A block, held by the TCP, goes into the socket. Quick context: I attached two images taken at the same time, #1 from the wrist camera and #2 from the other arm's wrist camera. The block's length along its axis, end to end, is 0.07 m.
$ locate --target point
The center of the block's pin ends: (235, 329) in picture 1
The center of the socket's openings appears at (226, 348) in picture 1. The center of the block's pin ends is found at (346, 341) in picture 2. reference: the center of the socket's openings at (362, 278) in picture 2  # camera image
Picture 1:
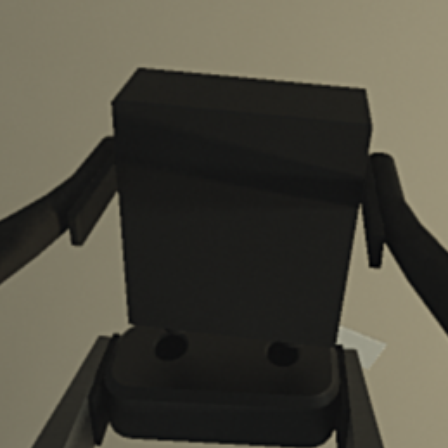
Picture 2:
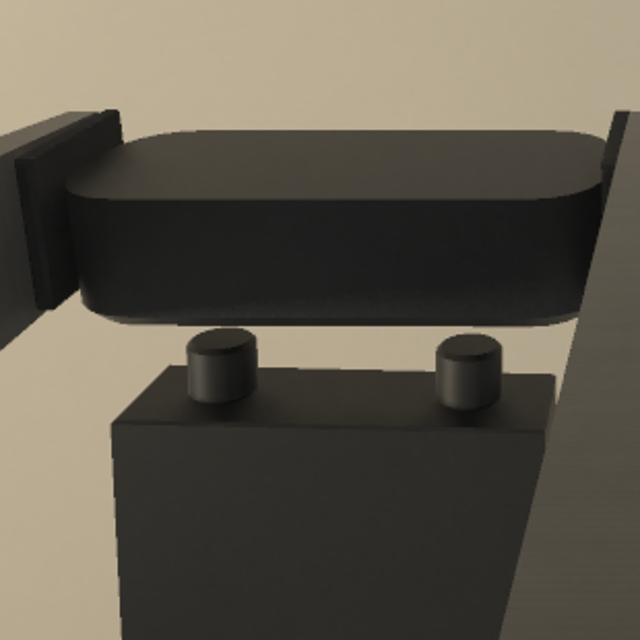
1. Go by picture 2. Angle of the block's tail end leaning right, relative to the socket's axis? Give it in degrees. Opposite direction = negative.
-4
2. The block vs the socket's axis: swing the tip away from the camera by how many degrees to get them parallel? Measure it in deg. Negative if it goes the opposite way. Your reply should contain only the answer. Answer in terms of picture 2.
-4
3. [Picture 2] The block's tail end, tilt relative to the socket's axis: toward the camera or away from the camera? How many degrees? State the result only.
Toward, 4°
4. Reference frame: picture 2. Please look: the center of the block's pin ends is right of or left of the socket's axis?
Left
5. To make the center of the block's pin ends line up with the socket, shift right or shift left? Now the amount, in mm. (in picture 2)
Right, 2.6 mm
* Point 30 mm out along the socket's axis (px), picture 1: (226, 258)
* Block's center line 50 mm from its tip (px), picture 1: (242, 173)
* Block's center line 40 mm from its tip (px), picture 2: (350, 631)
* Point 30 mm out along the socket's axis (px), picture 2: (380, 491)
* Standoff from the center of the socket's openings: 8.0 mm
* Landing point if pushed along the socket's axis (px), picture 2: (340, 281)
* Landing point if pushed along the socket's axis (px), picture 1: (234, 352)
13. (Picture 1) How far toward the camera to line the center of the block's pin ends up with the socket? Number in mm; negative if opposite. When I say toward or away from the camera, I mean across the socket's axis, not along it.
-1.3
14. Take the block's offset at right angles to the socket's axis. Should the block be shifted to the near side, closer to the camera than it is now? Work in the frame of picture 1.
No
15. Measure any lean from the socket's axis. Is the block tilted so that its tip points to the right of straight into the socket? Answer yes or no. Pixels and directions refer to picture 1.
no
